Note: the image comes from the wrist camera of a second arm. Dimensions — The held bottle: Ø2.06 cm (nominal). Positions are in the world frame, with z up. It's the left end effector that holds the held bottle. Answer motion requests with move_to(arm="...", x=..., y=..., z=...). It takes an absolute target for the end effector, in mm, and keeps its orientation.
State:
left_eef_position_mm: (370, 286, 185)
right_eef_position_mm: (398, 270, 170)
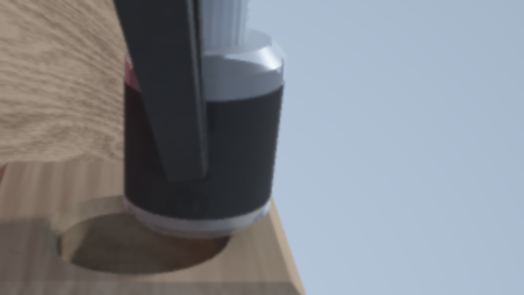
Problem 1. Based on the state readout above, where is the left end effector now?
(370, 286, 185)
